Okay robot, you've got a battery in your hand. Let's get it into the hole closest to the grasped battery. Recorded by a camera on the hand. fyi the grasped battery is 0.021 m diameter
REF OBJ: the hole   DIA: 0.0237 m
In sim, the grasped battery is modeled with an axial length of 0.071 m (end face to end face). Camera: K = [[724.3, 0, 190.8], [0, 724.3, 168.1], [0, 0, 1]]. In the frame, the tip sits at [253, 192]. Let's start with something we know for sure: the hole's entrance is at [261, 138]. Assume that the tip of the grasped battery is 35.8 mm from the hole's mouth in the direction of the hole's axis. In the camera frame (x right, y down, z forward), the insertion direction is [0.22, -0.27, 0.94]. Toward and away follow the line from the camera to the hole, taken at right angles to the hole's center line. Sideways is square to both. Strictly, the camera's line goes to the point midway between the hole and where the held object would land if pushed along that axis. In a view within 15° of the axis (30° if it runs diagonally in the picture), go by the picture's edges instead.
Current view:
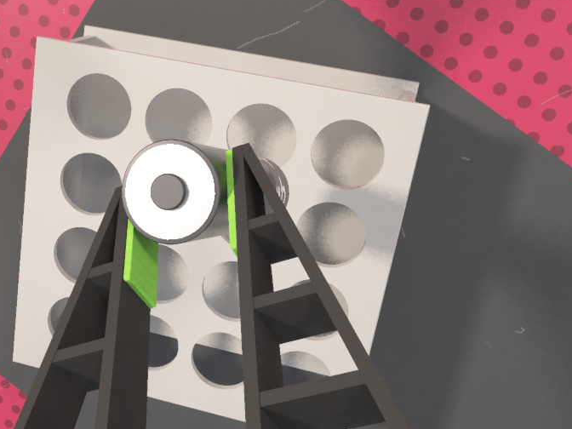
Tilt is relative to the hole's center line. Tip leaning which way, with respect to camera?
Away from the camera.
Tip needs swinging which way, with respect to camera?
Toward the camera.
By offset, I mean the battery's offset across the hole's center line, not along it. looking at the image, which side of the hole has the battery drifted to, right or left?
right
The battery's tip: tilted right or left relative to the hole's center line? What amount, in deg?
13.0° right
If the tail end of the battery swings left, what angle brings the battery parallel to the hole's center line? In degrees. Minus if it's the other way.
-13.0
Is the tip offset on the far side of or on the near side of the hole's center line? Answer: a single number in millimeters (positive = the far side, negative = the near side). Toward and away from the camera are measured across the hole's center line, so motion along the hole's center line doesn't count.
+5.7
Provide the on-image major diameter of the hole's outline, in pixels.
71
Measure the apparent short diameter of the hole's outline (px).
68
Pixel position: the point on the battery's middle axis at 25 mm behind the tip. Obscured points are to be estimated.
[230, 192]
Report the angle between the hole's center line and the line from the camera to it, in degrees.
15.1
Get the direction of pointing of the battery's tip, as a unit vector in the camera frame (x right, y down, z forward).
[0.32, 0.03, 0.95]
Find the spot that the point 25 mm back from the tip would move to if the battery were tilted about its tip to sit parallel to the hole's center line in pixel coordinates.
[240, 221]
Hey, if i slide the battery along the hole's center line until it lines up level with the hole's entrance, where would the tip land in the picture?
[268, 160]
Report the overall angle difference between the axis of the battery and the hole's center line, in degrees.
18.1
